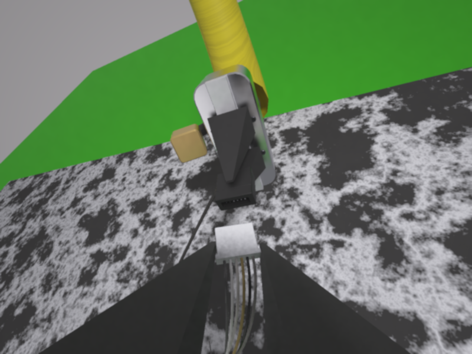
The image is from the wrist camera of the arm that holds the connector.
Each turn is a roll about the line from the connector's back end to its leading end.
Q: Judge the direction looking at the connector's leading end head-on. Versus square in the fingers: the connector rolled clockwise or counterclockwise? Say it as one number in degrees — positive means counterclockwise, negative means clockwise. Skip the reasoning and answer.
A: -3

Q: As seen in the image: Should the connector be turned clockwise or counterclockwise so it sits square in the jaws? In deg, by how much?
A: 3° clockwise

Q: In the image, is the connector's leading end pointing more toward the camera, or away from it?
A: away

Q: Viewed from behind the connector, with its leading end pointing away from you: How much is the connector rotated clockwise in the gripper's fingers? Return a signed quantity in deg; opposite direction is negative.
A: -3
